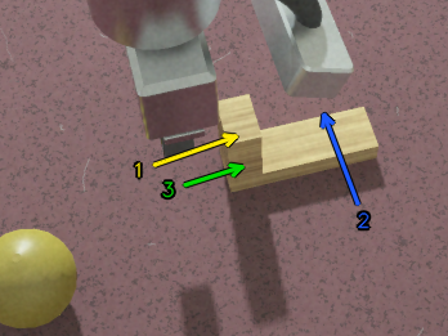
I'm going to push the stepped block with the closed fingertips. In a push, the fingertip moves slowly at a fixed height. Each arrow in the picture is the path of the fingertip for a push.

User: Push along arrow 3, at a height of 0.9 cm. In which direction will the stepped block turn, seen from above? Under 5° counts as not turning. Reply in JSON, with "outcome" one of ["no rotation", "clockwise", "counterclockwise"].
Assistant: {"outcome": "no rotation"}

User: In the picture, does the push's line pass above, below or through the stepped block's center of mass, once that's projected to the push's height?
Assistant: Through it

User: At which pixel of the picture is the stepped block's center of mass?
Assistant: (276, 144)
